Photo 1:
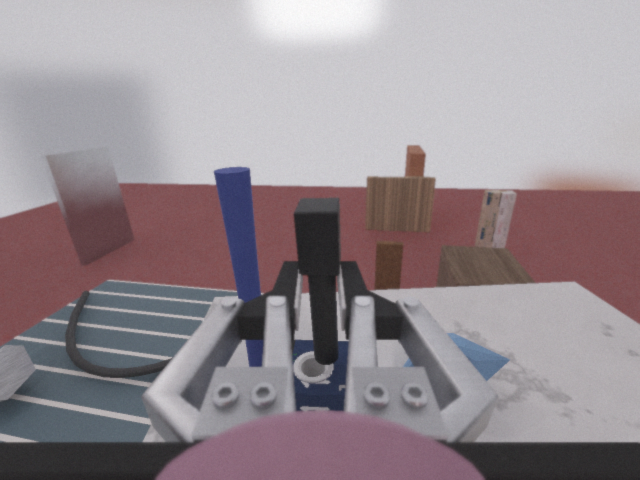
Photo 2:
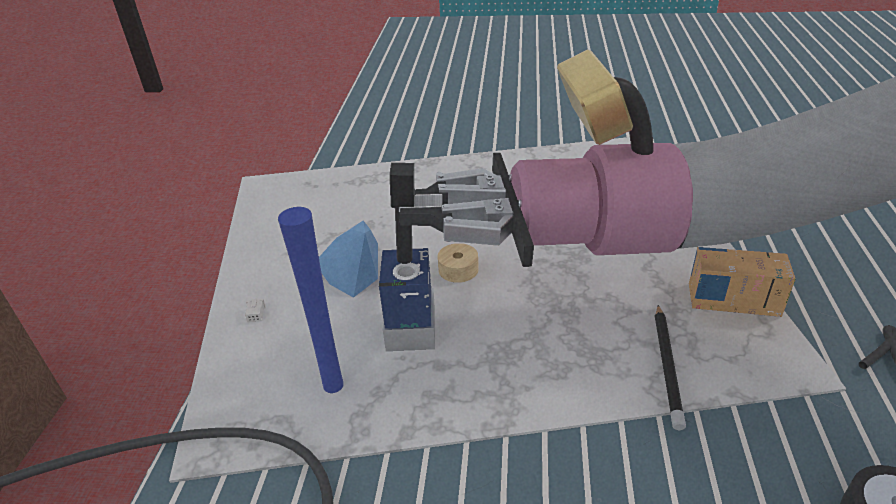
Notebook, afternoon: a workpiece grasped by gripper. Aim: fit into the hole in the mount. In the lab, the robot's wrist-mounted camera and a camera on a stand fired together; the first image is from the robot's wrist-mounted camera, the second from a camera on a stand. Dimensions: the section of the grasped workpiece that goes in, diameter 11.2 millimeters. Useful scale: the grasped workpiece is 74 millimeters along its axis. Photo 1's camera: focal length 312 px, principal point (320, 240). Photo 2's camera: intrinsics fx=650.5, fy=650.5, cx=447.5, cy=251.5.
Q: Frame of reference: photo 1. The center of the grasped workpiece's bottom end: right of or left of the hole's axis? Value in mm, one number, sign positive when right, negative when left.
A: +6.3
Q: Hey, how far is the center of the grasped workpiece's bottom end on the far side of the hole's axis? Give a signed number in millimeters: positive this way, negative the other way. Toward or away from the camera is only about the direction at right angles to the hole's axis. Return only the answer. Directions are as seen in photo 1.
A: +0.1
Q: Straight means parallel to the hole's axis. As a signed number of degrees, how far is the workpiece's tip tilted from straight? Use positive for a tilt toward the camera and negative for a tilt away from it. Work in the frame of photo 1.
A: -3°
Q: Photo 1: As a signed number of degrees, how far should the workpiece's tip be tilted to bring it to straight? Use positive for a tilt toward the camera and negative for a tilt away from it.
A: +3°
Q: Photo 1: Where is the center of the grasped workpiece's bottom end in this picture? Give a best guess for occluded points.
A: (326, 355)
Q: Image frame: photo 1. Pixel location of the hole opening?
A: (313, 365)
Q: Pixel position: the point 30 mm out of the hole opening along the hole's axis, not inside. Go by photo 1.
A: (310, 312)
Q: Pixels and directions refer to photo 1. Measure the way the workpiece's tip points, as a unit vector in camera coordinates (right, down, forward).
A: [0.05, 0.89, 0.45]
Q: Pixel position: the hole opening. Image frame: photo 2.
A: (406, 270)
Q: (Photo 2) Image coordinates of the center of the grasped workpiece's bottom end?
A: (404, 258)
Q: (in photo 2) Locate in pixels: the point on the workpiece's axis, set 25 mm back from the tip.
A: (403, 230)
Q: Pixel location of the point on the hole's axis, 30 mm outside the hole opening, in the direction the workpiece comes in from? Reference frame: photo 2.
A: (402, 235)
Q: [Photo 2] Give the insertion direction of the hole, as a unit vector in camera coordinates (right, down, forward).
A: [0.05, 0.79, 0.61]
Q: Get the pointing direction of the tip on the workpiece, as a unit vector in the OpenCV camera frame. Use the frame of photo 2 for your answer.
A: [-0.02, 0.78, 0.62]
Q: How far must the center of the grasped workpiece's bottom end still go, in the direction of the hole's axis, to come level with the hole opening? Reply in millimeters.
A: 5.4 mm
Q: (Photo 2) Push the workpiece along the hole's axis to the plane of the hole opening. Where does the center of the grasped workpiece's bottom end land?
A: (405, 264)
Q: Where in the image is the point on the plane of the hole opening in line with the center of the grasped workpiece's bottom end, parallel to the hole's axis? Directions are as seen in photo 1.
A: (326, 364)
